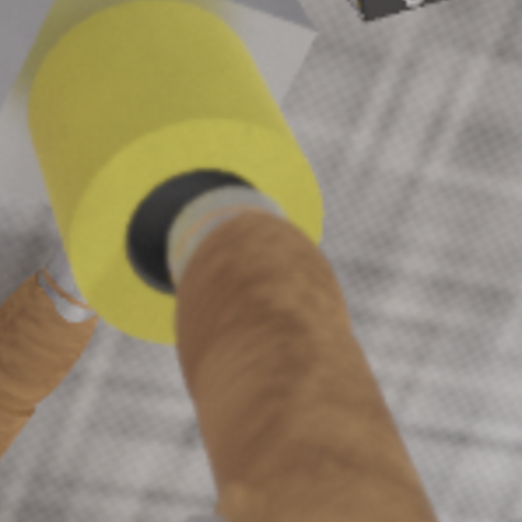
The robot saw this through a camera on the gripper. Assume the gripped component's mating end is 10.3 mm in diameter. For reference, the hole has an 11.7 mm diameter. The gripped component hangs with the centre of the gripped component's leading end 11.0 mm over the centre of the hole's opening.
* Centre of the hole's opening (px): (198, 233)
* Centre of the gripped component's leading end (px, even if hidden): (229, 243)
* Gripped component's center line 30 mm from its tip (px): (296, 430)
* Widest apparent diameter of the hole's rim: 136 px
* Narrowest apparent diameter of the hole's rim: 113 px
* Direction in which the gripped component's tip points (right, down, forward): [-0.22, -0.28, 0.93]
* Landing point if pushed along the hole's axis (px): (200, 176)

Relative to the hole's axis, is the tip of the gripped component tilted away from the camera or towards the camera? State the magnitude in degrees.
Away, 7.2°

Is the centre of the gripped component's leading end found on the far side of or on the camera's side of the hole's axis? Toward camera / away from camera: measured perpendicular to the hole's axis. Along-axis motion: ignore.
Camera's side

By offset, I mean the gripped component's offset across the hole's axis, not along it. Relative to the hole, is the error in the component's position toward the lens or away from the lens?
Toward the lens

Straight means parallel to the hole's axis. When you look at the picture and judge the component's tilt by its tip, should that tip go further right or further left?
The tip should go further left.
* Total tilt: 7.4°
